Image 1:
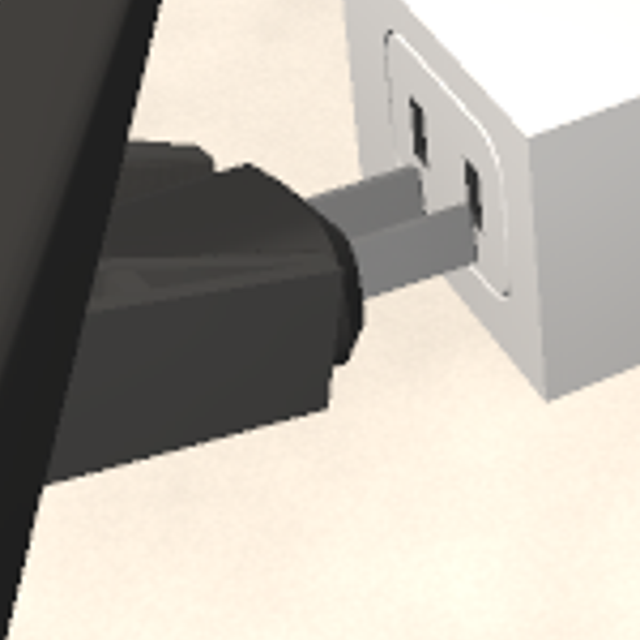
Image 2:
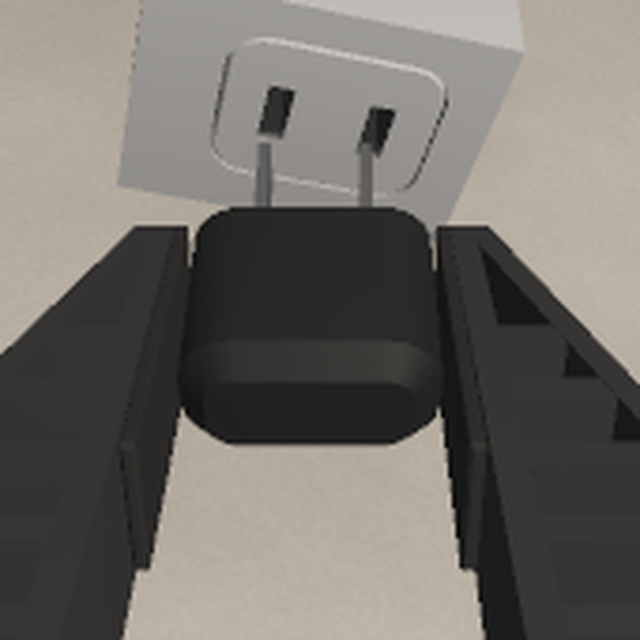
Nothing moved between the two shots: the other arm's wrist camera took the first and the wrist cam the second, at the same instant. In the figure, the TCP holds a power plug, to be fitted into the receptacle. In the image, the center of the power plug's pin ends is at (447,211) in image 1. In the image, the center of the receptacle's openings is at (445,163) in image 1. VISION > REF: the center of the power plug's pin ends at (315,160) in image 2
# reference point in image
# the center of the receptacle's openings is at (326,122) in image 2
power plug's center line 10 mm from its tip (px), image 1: (362,239)
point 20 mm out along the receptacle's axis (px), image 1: (273,227)
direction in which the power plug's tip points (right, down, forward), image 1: [0.90, -0.23, 0.37]
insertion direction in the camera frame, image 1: [0.90, -0.28, 0.34]
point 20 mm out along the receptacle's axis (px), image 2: (322,239)
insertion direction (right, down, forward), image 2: [0.01, -0.75, 0.66]
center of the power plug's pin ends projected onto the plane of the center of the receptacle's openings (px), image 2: (315,158)
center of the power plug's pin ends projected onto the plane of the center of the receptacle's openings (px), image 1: (450,210)
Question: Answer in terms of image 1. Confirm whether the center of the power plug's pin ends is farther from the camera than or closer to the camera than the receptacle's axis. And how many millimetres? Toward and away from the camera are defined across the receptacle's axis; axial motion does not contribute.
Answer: farther, 4.0 mm
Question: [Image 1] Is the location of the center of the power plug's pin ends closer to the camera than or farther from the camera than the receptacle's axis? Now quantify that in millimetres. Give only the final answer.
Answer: farther, 4.0 mm
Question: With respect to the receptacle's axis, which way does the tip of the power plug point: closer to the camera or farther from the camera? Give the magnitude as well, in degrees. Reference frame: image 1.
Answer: farther, 2°
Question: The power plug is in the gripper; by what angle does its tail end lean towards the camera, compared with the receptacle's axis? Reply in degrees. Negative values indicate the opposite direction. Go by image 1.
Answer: 2
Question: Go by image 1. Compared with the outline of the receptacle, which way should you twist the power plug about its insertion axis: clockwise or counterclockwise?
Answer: Twist it clockwise.
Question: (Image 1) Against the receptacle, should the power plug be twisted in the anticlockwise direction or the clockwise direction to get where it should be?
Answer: clockwise
